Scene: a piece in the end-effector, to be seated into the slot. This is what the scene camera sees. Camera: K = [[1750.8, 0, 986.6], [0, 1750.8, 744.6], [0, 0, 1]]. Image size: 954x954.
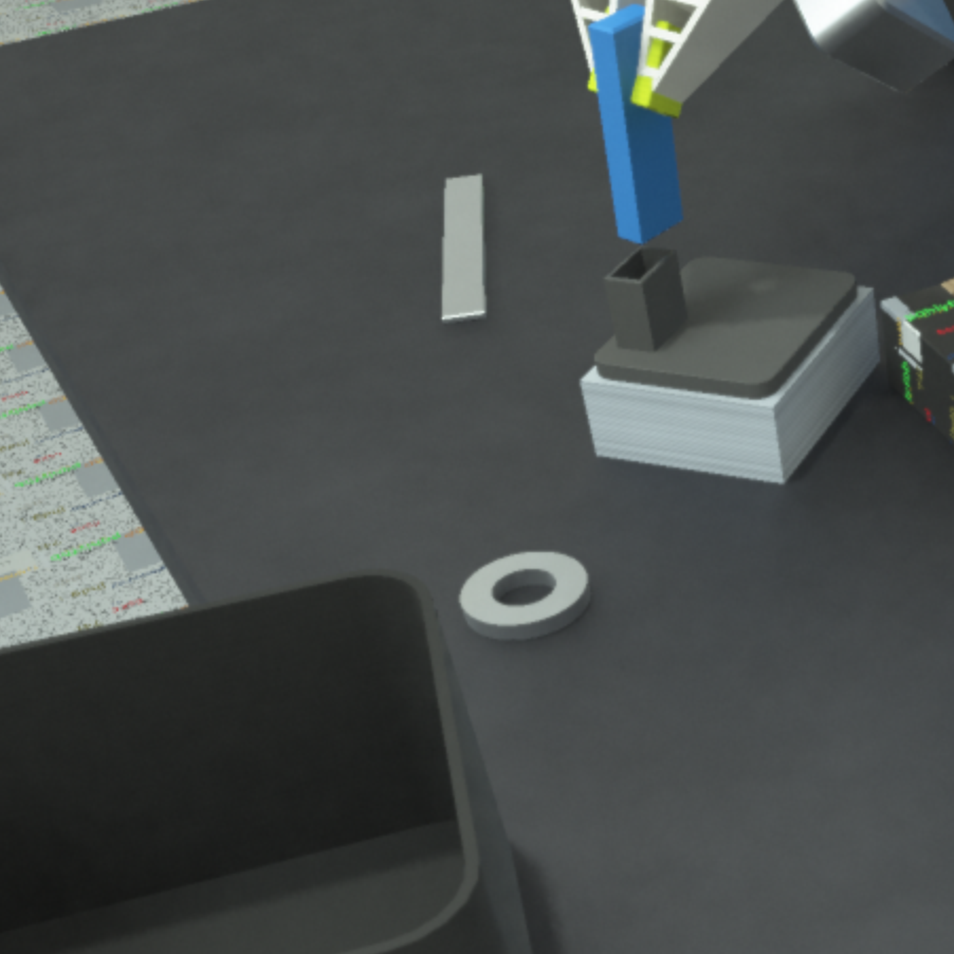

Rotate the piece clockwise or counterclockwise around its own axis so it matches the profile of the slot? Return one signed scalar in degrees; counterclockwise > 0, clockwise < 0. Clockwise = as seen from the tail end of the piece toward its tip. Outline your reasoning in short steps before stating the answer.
Across its tip, its midline runs from x=642, y=227 to x=660, y=233
Matched to the slot, that would run from x=640, y=228 to x=662, y=232
So it's rolled about 13° clockwise
So: +13
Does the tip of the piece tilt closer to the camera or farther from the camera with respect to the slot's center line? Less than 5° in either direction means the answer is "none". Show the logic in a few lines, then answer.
If it were straight, the piece would be seen about 67° from end-on
It's seen about 64° from end-on
Its tail end leans 67 - 64 = 3° closer to the camera, so its tip points farther from the camera
So: none
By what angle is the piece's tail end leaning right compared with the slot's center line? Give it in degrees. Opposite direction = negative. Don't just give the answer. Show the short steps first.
Tip at x=651, y=230
50 mm back along its center line: x=630, y=74
If it were straight, that would be at x=622, y=72
The difference has a component of 7.4 px right
At about 3.38 px/mm, that's 7.4 / 3.38 = 2.2 mm
Its tail end leans asin(2.2 / 50) = 3° that way, so its tip points left
So: +3
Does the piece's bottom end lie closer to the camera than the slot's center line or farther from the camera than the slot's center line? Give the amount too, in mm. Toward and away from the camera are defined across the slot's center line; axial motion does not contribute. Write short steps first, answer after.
Tip at x=651, y=230, slot at x=640, y=263
Gap along the axis ≈ 6.5 mm
Pushed straight in, it lands at x=654, y=249
Its miss has a component of 11.8 px farther from the camera
Scale that way ≈ 1.34 px/mm
Offset = 11.8 / 1.34 = 8.8 mm
So: 8.8 mm farther
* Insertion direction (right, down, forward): [0.05, 0.76, 0.65]
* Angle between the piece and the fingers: 33°
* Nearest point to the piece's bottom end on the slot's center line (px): x=636, y=244
